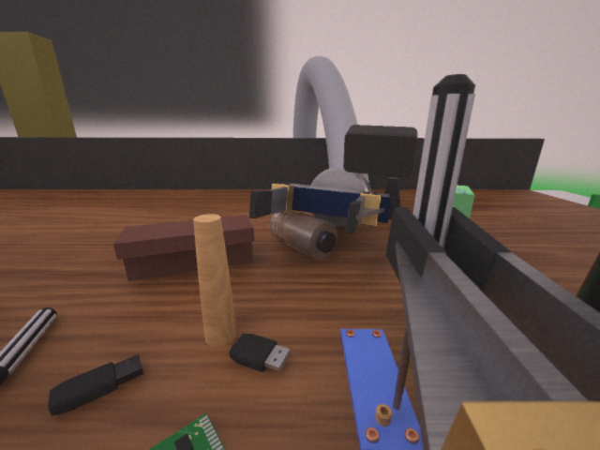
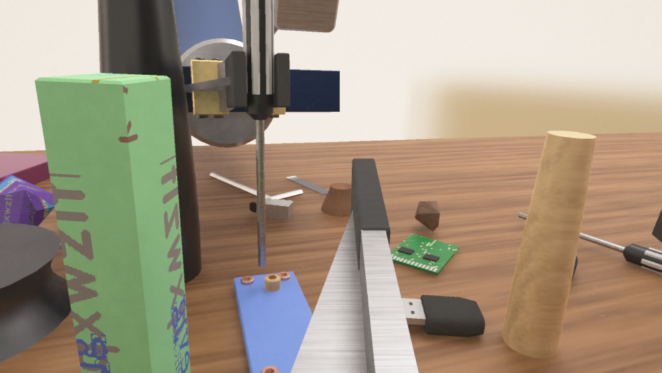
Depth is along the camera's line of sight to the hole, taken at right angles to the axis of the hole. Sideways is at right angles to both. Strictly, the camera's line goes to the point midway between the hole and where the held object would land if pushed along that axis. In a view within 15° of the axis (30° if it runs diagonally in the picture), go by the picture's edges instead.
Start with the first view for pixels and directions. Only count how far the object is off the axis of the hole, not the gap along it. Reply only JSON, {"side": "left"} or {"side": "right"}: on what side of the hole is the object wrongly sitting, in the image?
{"side": "right"}
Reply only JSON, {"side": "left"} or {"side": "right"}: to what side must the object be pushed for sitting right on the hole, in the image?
{"side": "left"}
